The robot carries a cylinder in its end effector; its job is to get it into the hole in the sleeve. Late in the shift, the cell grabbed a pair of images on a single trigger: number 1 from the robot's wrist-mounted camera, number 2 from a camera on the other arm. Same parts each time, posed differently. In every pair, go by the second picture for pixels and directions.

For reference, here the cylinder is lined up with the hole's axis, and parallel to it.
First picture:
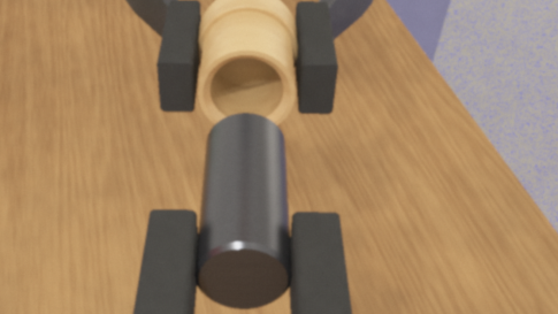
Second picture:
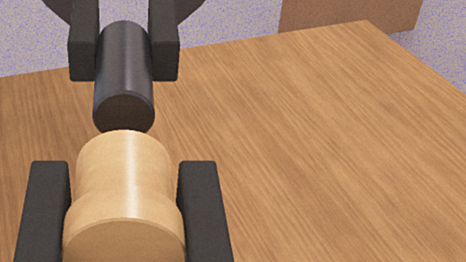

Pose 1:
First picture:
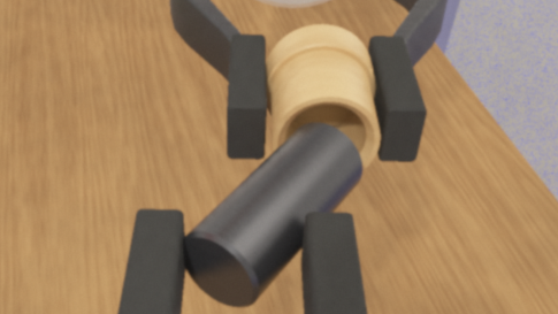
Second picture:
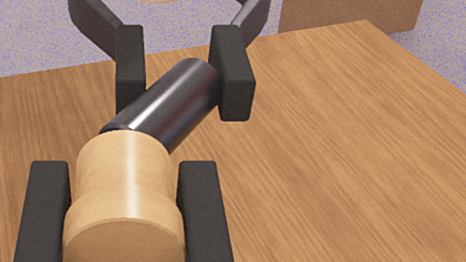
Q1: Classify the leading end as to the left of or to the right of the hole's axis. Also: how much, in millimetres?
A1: 0.0 mm

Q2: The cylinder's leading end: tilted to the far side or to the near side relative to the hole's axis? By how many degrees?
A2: Near side, 2°

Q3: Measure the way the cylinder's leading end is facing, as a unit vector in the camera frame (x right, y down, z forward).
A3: [-0.55, 0.55, -0.62]

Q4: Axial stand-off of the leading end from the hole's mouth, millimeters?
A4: 5.0 mm

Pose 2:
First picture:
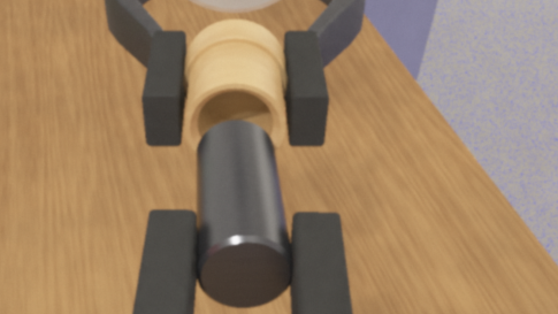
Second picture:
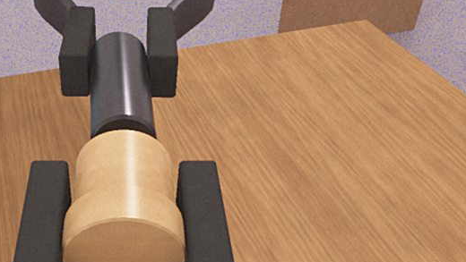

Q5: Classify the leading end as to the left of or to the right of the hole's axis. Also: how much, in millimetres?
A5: 0.0 mm

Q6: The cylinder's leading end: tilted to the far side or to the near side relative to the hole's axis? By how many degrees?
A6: Far side, 3°

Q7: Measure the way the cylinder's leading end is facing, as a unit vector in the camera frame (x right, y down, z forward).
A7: [0.04, 0.72, -0.69]

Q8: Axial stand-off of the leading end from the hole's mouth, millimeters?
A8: 10.0 mm
